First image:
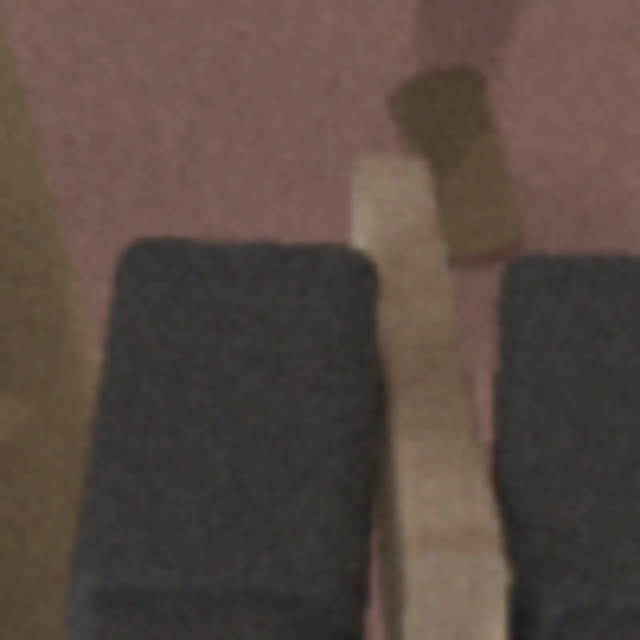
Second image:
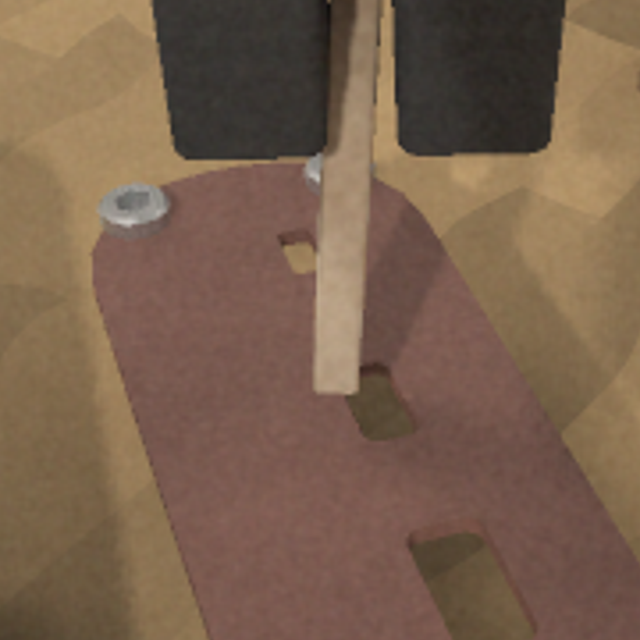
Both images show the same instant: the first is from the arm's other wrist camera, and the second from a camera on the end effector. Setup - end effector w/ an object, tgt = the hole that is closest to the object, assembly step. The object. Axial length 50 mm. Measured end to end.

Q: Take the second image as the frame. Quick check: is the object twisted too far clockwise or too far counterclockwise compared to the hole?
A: clockwise
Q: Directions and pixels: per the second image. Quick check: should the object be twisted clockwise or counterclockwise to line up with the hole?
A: counterclockwise
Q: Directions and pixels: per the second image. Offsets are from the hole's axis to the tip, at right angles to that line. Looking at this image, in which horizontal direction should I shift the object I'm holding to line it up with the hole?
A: To the right.
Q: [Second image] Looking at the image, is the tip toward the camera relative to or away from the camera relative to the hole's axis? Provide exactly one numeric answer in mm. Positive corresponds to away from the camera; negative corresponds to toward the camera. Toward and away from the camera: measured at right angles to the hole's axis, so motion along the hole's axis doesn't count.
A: -2.0
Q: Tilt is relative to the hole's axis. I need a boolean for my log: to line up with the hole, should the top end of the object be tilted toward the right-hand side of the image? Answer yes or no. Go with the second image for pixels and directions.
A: no
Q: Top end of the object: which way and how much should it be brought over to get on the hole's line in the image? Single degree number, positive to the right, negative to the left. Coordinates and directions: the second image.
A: -3.7°
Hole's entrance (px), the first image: (458, 168)
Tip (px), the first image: (388, 245)
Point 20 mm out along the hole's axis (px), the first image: (456, 293)
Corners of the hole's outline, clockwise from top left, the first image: (388, 86), (477, 63), (529, 250), (439, 273)
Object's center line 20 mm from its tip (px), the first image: (409, 385)
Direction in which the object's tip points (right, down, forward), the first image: [-0.06, -0.14, 0.99]
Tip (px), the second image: (335, 358)
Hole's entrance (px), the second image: (376, 399)
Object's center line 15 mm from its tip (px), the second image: (344, 195)
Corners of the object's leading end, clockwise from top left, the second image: (314, 323), (357, 324), (358, 394), (313, 392)
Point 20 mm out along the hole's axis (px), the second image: (373, 189)
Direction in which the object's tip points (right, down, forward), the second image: [-0.05, 0.85, 0.52]
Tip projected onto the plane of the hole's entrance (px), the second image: (337, 417)
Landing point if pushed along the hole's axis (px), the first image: (391, 209)
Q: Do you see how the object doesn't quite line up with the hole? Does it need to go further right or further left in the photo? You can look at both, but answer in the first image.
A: It needs to go further right.
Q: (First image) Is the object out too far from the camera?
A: Yes
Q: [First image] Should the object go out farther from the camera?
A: No
